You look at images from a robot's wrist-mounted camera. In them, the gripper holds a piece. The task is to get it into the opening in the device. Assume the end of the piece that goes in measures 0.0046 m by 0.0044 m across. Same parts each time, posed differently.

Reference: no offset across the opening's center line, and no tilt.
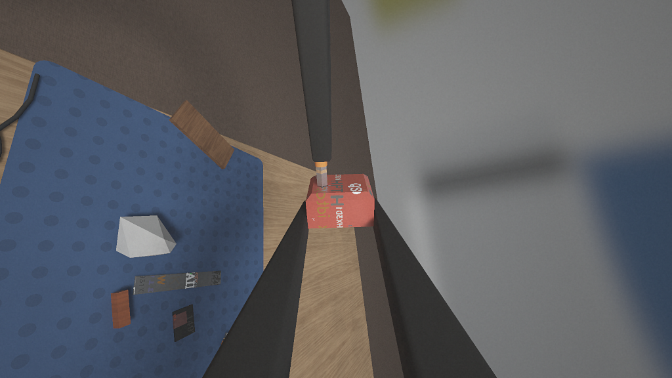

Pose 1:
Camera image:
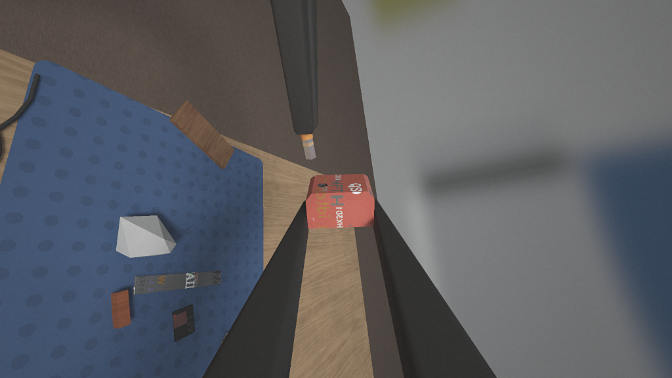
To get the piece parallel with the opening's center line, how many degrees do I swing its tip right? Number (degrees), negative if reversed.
-6

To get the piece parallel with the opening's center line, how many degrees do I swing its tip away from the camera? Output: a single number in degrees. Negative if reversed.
-4

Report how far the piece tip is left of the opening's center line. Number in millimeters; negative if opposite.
+4.3
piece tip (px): (310, 157)
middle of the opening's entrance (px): (322, 185)
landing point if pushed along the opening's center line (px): (312, 180)

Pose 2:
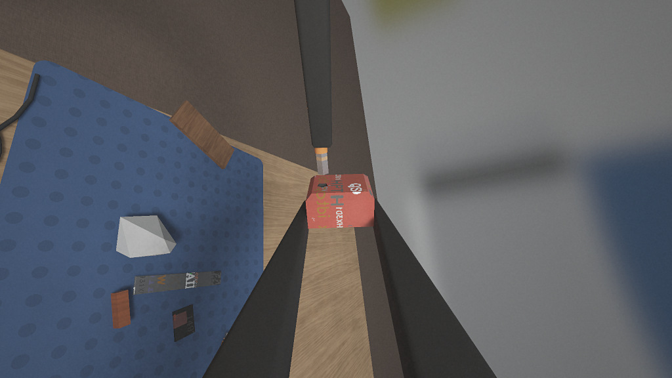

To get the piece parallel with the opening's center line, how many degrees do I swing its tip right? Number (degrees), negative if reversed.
-2

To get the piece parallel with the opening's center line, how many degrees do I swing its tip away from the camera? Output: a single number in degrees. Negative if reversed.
0

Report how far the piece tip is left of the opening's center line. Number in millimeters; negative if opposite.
-0.8
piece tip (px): (323, 173)
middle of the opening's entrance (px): (322, 185)
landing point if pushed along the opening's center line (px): (324, 187)

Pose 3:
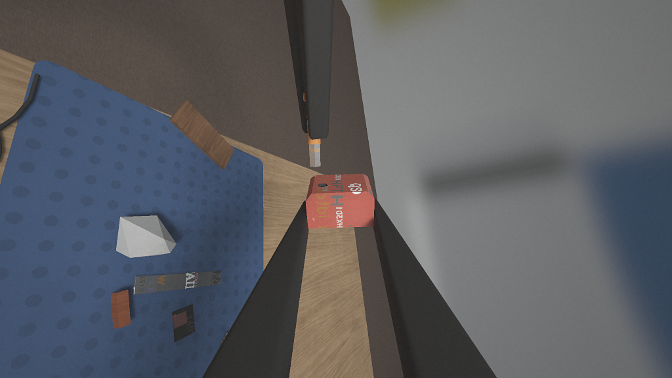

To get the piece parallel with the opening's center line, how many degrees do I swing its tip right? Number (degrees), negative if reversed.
+2

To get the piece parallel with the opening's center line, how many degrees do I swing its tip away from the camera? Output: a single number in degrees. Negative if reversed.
+11

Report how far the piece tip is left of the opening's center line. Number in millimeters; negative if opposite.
+2.6
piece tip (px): (315, 166)
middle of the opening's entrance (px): (322, 185)
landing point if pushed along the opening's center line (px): (316, 185)

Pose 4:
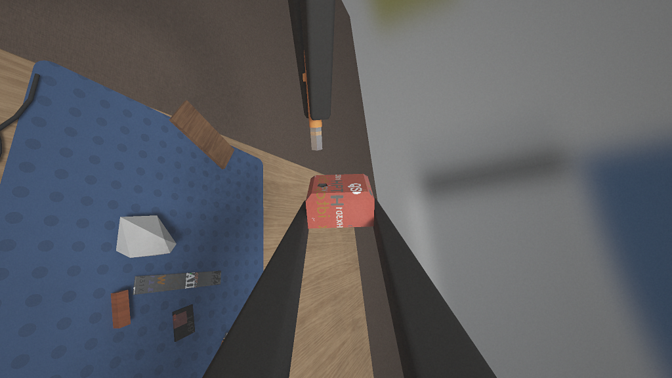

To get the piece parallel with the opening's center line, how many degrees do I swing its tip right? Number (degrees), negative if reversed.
0

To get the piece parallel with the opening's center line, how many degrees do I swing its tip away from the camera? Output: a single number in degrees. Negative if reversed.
+4

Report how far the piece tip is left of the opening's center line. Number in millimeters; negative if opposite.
+1.3
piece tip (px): (317, 149)
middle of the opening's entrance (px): (322, 185)
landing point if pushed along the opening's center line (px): (319, 184)

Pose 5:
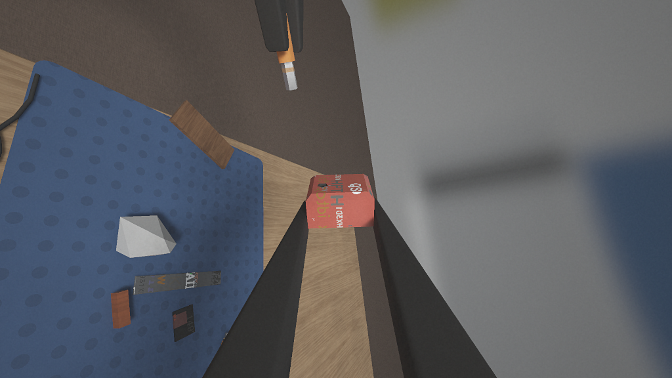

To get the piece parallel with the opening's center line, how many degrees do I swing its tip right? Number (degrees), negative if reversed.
-5

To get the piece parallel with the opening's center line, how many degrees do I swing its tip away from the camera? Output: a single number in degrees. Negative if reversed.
-4

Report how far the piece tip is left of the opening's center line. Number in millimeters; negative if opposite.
+9.3
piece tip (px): (292, 89)
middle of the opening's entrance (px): (322, 185)
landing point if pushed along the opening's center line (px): (302, 185)

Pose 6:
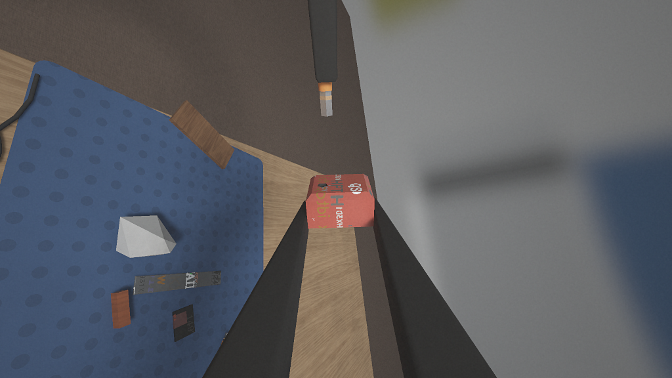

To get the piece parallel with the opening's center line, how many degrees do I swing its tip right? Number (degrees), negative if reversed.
0

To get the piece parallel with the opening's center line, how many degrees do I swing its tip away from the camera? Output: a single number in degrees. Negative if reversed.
-3

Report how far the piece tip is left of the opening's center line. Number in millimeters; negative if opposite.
-3.6
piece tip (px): (326, 115)
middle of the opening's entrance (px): (322, 185)
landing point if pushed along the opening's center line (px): (330, 183)

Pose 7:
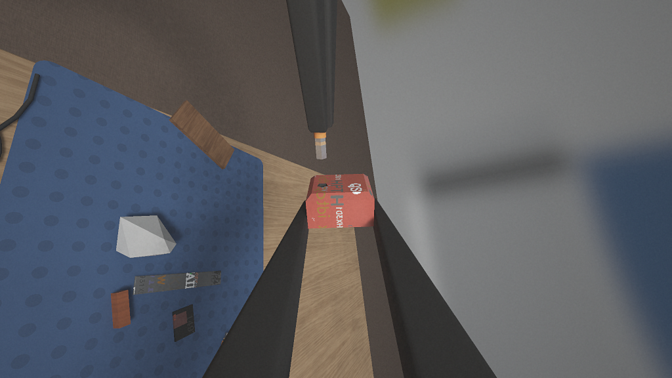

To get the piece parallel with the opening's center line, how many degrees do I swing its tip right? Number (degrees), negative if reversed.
0

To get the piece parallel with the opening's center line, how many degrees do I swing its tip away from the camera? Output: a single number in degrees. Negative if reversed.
+2

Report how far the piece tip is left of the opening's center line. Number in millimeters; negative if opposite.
-0.3
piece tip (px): (321, 158)
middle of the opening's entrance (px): (322, 185)
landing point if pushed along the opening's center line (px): (322, 180)
